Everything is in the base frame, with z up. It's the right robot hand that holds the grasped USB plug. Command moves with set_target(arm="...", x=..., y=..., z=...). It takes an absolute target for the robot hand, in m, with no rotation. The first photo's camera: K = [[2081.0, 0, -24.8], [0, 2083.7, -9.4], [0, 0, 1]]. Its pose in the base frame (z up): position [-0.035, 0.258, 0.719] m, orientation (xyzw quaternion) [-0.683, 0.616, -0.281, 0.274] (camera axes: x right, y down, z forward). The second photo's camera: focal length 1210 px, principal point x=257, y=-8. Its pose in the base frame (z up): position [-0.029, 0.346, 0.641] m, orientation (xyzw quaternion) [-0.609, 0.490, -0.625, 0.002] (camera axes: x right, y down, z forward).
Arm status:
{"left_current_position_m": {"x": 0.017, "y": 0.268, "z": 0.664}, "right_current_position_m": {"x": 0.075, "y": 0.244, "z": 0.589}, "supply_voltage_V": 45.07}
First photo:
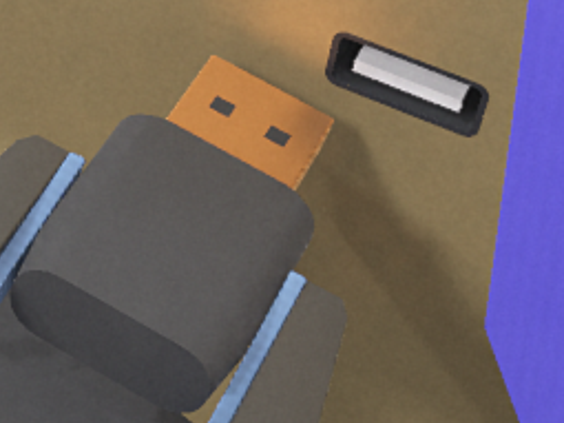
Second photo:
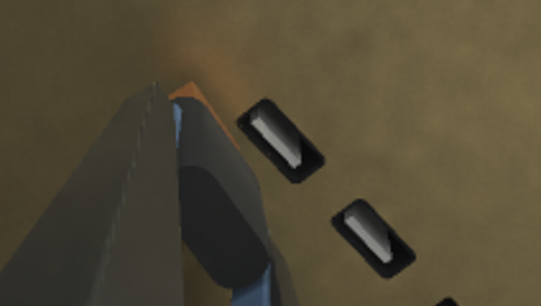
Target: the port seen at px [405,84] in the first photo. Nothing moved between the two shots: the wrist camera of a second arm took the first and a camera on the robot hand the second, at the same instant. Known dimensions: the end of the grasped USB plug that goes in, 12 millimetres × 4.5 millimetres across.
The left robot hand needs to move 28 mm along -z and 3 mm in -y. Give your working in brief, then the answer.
Now at {"x": 0.017, "y": 0.268, "z": 0.664}
Move by {"x": 0.000, "y": -0.003, "z": -0.028}
x: 0.017 + 0.000 = 0.017
y: 0.268 - 0.003 = 0.265
z: 0.664 - 0.028 = 0.636
Answer: set_target(arm="left", x=0.017, y=0.265, z=0.636)
